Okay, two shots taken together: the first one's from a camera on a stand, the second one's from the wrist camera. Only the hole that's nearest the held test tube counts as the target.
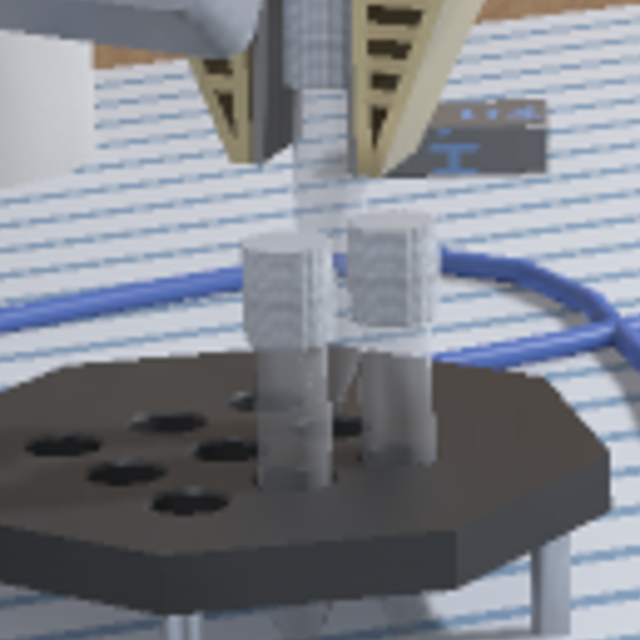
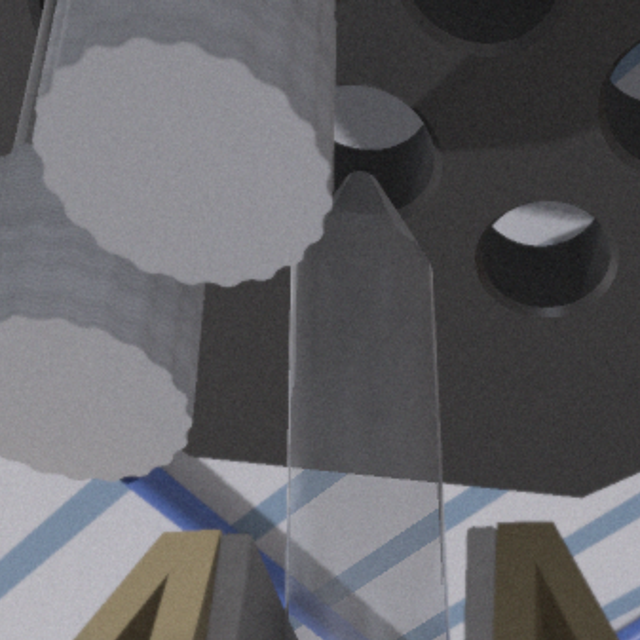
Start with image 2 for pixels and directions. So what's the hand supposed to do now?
Swing the held test tube's rear end 4° towards the camera, pivoting on its tip. Then push it straight in.
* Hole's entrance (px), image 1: (330, 427)
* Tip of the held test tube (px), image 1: (330, 408)
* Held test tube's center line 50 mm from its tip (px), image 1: (327, 18)
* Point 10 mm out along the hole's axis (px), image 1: (328, 352)
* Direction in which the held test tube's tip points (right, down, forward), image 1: [0.03, 0.97, 0.24]
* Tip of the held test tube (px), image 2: (361, 185)
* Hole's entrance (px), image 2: (361, 158)
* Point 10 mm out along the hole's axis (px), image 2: (361, 260)
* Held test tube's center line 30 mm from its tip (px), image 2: (367, 568)
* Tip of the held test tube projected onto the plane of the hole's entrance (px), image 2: (361, 160)
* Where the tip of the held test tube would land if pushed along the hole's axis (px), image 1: (331, 426)
